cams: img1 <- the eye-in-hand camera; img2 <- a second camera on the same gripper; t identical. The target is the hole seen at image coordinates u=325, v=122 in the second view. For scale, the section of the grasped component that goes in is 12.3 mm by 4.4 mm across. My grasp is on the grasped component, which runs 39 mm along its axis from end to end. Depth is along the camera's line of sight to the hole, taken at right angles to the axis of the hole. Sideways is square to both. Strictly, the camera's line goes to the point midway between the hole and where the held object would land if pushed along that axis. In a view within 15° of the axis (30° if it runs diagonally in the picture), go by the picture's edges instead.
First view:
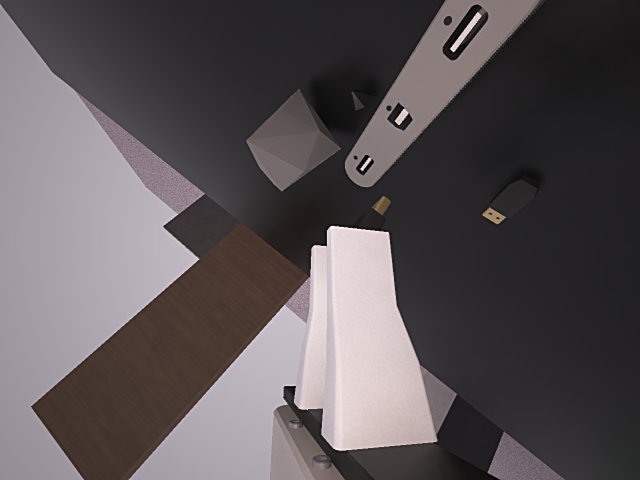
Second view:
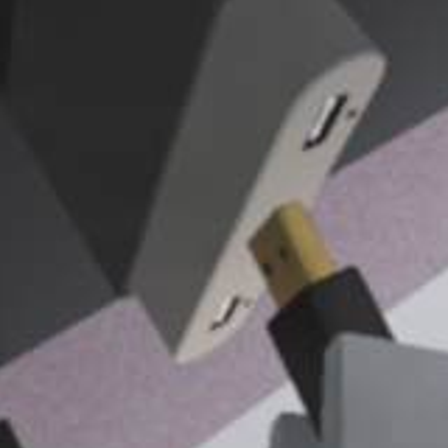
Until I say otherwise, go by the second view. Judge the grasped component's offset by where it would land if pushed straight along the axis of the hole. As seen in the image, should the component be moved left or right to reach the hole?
Right

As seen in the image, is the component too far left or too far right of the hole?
Too far left

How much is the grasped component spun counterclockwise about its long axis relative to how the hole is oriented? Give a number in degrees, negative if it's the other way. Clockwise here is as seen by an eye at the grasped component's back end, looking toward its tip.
0.0

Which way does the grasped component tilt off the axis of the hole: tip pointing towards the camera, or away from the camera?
towards

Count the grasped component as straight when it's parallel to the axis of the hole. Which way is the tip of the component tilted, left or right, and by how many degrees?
Right, 8.9 degrees

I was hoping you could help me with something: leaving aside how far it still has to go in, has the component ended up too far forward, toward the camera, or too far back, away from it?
forward

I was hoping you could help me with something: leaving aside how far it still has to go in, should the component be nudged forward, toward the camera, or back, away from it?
back
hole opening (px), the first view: x=364, y=165
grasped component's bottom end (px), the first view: x=380, y=205
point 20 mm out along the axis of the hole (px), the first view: x=338, y=191
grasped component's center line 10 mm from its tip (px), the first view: x=370, y=220
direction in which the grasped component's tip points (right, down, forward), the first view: [0.52, -0.66, 0.54]
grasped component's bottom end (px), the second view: x=272, y=221
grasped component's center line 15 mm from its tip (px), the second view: x=323, y=323
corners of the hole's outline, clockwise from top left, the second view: x=326, y=100, x=352, y=90, x=324, y=143, x=299, y=153
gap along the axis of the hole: 10.9 mm
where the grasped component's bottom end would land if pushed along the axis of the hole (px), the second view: x=229, y=161
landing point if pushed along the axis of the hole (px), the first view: x=393, y=190
